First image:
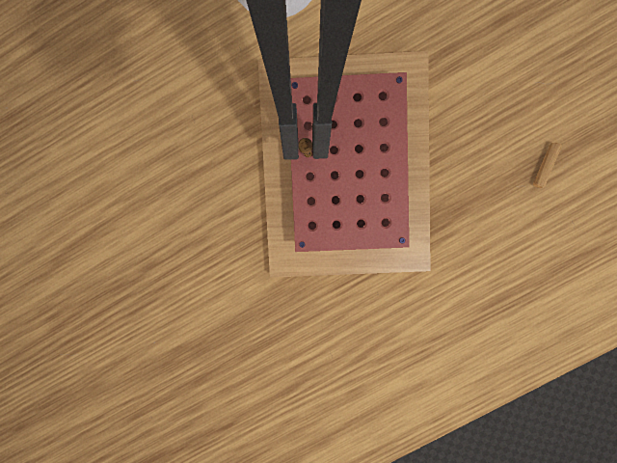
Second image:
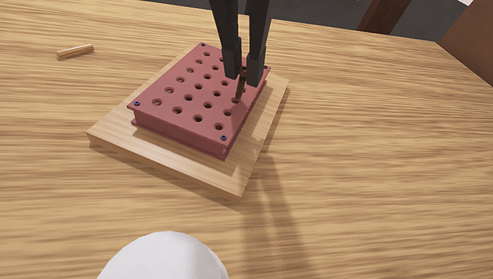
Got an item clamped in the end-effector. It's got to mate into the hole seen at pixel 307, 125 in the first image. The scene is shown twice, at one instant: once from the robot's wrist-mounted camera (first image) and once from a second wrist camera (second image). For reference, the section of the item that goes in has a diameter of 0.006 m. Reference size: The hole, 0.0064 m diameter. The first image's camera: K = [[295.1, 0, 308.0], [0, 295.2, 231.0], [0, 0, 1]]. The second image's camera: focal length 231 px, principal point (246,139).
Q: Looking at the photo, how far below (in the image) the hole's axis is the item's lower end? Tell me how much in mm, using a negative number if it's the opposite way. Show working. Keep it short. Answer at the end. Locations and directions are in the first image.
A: Bottom at (307,153), hole at (307,125)
Gap along the axis ≈ 2.3 mm
Pushed straight in, it lands at (307,154)
Its miss has a component of 29.0 px toward the bottom of the picture
Scale that way ≈ 1.41 px/mm
Offset = 29.0 / 1.41 = 20.6 mm
Answer: 20.6
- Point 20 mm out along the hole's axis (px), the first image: (307,116)
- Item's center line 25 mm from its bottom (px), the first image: (305,146)
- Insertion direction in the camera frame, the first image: [0.02, -0.08, 1.00]
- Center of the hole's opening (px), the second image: (227,112)
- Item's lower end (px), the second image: (237,97)
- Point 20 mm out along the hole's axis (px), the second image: (231,93)
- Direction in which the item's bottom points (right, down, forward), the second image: [-0.22, 0.63, 0.74]
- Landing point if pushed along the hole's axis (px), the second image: (237,99)
